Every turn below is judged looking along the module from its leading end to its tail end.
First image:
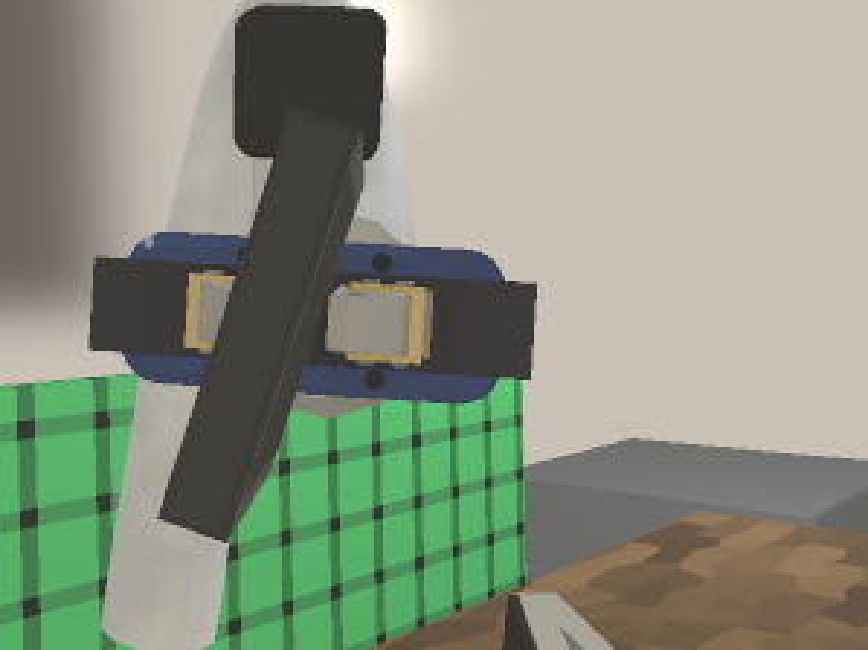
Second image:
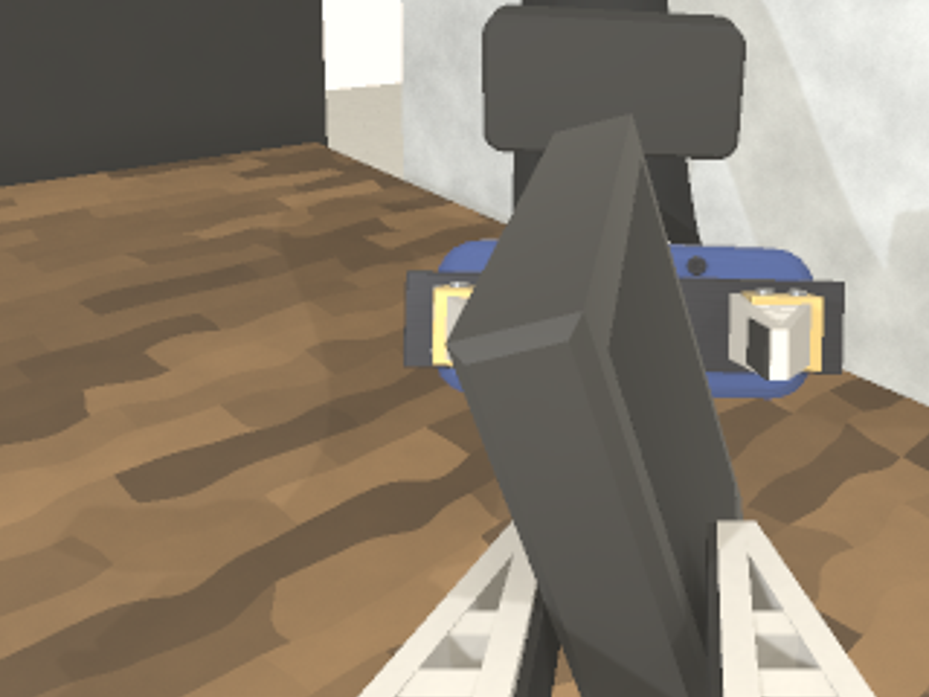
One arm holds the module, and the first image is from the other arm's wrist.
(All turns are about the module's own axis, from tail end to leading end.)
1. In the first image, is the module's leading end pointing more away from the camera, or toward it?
Toward

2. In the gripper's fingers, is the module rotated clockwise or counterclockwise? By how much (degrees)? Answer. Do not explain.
Clockwise, 14°
